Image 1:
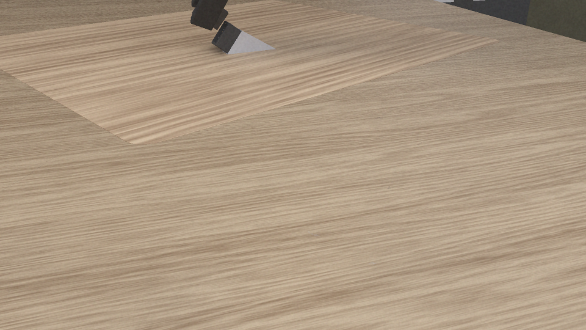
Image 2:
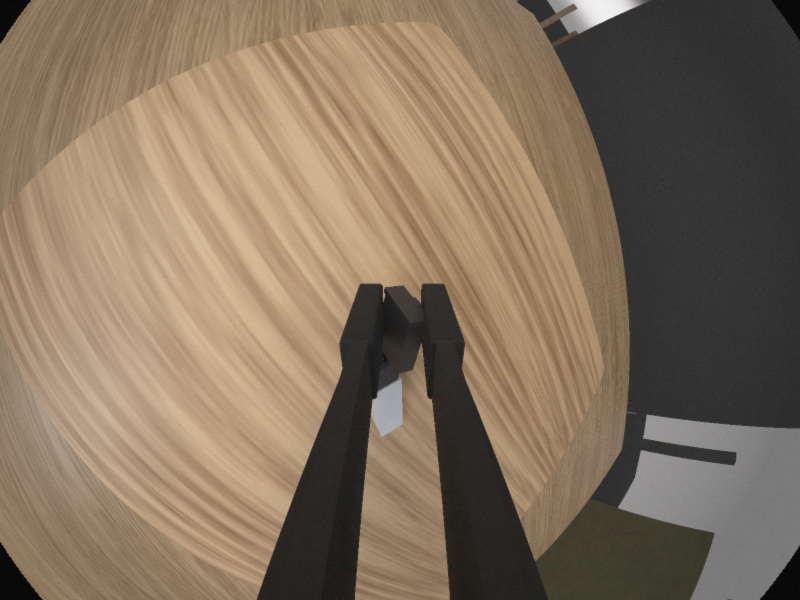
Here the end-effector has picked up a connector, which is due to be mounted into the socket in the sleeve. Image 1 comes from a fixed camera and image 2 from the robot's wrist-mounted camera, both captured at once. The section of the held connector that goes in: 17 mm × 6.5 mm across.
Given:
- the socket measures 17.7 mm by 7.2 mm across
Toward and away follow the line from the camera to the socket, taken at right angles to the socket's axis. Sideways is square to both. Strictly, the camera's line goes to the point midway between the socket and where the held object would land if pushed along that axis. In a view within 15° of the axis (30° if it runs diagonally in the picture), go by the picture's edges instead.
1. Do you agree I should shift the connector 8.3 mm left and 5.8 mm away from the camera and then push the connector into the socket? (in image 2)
No. Swing the connector's rear end 7.7° left and 5.3° towards the camera, pivoting on its leading end. Turn it 11.4° counterclockwise, as seen from its rear end. Then make that move, and guide it straight in.
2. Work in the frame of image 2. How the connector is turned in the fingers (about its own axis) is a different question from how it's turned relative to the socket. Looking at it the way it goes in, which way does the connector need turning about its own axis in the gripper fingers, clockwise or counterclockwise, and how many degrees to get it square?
26.2° clockwise
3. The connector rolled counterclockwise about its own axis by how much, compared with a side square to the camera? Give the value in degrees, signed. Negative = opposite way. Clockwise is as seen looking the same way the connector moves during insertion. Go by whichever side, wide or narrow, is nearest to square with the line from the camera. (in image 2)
34.7
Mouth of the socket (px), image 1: (220, 32)
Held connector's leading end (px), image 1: (222, 20)
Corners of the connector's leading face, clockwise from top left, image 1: (227, 11), (228, 13), (217, 30), (216, 28)
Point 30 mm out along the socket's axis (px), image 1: (190, 12)
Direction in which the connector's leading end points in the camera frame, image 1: [0.77, 0.45, 0.45]
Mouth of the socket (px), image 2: (371, 346)
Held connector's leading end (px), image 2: (394, 355)
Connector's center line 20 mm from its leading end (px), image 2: (404, 312)
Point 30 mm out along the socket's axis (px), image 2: (369, 283)
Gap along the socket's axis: 2.2 mm
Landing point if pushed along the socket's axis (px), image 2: (393, 359)
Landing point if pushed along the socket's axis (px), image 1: (224, 22)
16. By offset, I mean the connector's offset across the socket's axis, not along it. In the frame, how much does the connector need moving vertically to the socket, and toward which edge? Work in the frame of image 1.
9.3 mm, toward the bottom edge
